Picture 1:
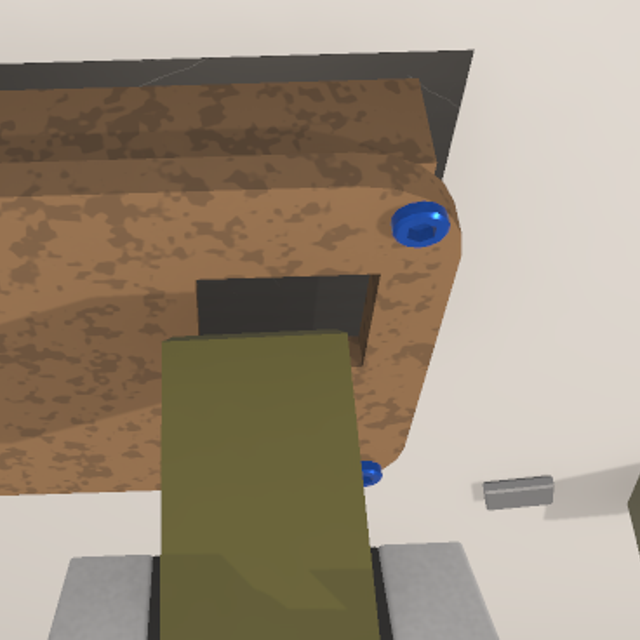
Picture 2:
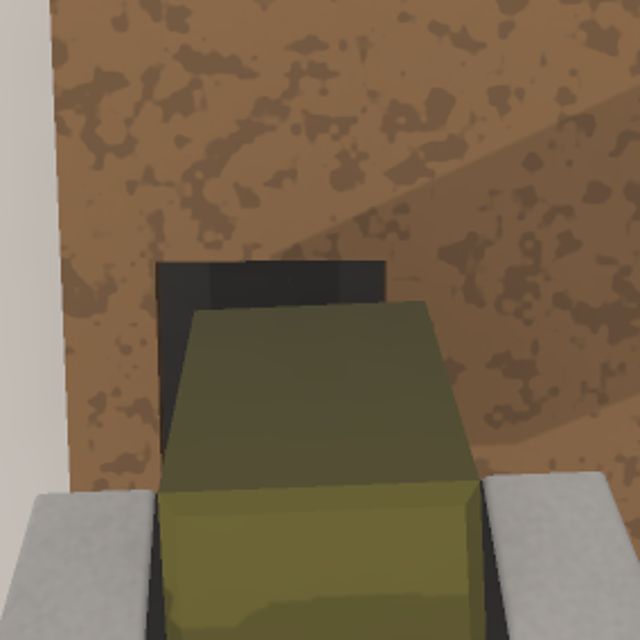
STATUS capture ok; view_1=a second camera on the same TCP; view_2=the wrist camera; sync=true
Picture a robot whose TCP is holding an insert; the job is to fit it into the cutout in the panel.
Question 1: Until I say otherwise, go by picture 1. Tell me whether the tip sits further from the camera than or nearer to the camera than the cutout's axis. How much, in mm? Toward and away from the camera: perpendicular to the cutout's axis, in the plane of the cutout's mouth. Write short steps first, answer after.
Picture 1: tip at (255, 367), cutout at (284, 326)
Picture 2: tip at (314, 411), cutout at (271, 368)
Let g be the gap along the axis, d the offset away from picture 1's camera, and s the offset to the right in picture 1
s ≈ -3.6 mm
In picture 1 it looks 4.3 mm out along the axis: 0.85 g + 0.53 d + 0.01 s = 4.3
In picture 2 it looks 3.5 mm out along the axis: 0.43 g - 0.9 d + 0.09 s = 3.5
Solving: g = 6.0 mm, d = -1.4 mm
Answer: Nearer, 1.4 mm
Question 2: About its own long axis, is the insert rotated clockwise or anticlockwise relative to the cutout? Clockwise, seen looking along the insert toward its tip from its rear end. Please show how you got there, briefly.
Across its tip, its midline runs from (179, 370) to (332, 363)
Matched to the cutout, that would run from (179, 369) to (332, 364)
So it's rolled about 2° anticlockwise
Answer: Anticlockwise
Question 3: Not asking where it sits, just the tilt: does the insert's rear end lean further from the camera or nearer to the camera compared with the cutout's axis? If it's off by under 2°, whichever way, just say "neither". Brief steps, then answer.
Tip at (255, 367)
20 mm back along its center line: (264, 547)
If it were straight, that would be at (265, 542)
The difference has a component of 6.3 px further from the camera
At about 3.57 px/mm, that's 6.3 / 3.57 = 1.8 mm
Its rear end leans asin(1.8 / 20) = 5° that way, so its tip points nearer to the camera
Answer: Further
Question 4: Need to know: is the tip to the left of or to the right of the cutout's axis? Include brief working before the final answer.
Tip at (255, 367), cutout at (284, 326)
Gap along the axis ≈ 6.0 mm
Pushed straight in, it lands at (253, 321)
Its miss has a component of 31.1 px to the left
Scale that way ≈ 8.56 px/mm
Offset = 31.1 / 8.56 = 3.6 mm
Answer: Left
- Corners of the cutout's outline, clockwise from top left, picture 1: (195, 279), (380, 273), (362, 366), (200, 371)
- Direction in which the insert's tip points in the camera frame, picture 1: [-0.03, -0.83, 0.55]
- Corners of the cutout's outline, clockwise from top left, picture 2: (154, 261), (386, 260), (385, 473), (161, 473)
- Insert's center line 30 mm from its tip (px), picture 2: (323, 589)
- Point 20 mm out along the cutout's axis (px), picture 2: (268, 484)
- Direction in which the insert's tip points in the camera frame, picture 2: [0.02, -0.10, 0.99]
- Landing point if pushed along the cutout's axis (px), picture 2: (313, 380)
